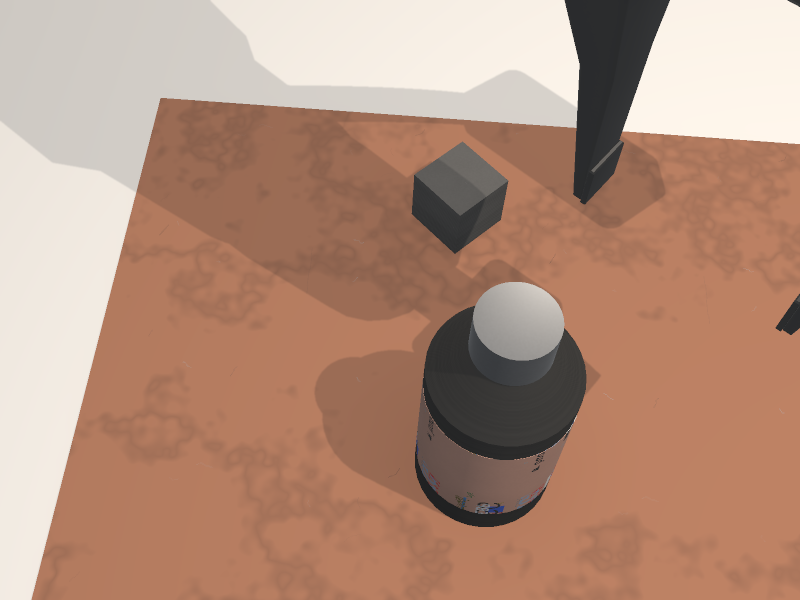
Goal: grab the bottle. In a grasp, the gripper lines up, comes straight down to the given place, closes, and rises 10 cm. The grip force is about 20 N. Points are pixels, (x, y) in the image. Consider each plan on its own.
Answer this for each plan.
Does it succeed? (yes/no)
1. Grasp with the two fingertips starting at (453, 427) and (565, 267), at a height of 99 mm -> yes
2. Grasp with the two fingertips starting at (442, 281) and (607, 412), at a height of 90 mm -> yes
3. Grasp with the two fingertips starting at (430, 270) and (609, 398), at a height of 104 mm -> yes
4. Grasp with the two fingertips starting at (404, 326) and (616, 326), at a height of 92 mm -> yes
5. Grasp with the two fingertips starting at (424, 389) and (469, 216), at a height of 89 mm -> no
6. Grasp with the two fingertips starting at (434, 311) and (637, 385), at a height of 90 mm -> yes
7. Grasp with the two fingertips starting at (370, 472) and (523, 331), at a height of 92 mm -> no
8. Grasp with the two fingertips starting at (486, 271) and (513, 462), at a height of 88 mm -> yes
